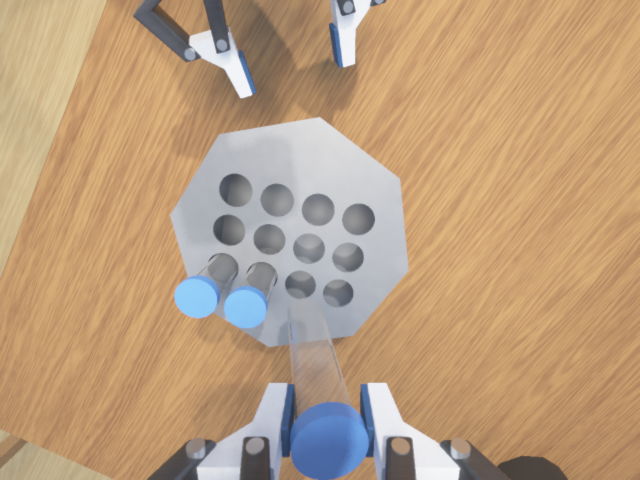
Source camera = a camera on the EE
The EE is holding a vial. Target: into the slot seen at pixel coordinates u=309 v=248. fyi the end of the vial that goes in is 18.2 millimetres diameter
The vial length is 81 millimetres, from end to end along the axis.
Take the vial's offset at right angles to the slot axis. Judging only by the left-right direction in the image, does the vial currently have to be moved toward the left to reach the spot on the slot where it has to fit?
Yes
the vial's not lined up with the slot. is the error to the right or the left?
to the right
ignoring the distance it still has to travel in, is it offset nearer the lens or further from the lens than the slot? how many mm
further from the lens, 20.5 mm
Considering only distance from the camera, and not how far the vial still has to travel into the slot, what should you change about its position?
Move it closer to the camera
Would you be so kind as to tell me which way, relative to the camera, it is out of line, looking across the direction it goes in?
Away from the camera
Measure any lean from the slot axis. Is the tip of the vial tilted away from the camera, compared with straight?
Yes
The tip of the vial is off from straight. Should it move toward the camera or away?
toward
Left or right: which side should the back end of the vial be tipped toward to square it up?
Left
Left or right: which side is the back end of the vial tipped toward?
Right
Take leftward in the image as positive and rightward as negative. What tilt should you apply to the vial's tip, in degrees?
-8°
